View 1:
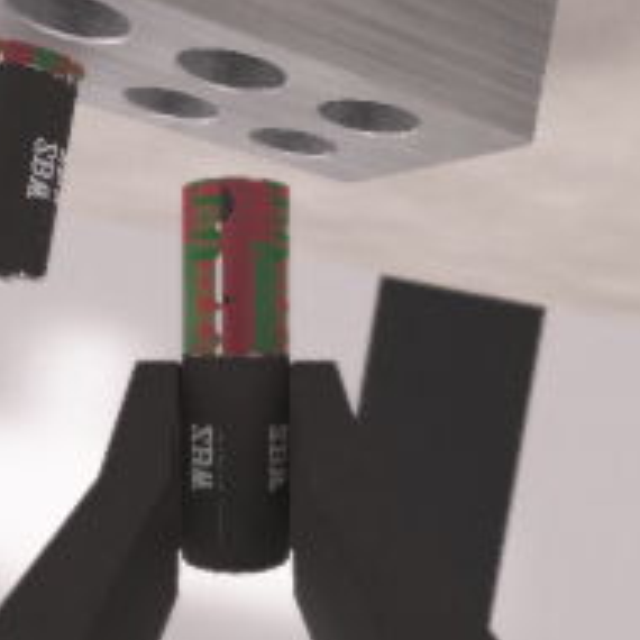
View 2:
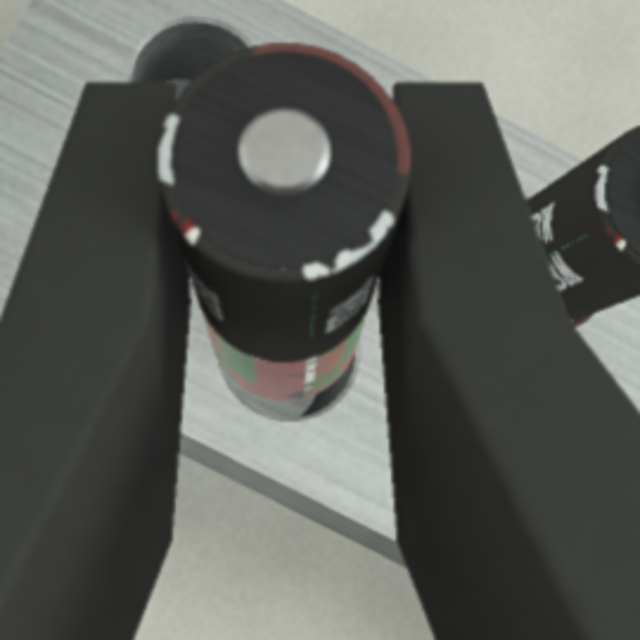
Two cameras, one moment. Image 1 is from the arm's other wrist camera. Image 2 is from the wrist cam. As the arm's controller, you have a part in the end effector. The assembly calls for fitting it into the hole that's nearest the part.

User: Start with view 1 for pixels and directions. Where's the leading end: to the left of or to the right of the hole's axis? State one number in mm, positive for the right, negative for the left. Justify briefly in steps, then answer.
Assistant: Leading end at (235, 185), hole at (231, 72)
Gap along the axis ≈ 14.5 mm
Pushed straight in, it lands at (254, 76)
Its miss has a component of 23.4 px to the right
Scale that way ≈ 7.61 px/mm
Offset = 23.4 / 7.61 = 3.1 mm
Answer: 3.1
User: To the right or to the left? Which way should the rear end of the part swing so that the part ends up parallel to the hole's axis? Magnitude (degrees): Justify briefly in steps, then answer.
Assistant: Leading end at (235, 185)
50 mm back along its center line: (235, 561)
If it were straight, that would be at (170, 559)
The difference has a component of 64.8 px to the right
At about 7.49 px/mm, that's 64.8 / 7.49 = 8.7 mm
Its rear end leans asin(8.7 / 50) = 10° that way, so its leading end points to the left
Answer: 10° left
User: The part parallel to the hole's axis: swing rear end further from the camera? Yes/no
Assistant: no
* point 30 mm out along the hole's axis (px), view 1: (192, 297)
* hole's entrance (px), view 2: (289, 347)
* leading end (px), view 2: (284, 326)
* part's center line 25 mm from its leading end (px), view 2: (284, 263)
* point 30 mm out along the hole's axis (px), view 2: (352, 300)
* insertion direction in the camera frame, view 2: [-0.17, 0.22, 0.96]
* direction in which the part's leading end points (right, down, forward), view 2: [0.00, 0.26, 0.97]
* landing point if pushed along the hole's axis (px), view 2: (261, 346)
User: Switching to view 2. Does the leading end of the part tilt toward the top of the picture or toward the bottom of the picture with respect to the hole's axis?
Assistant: down
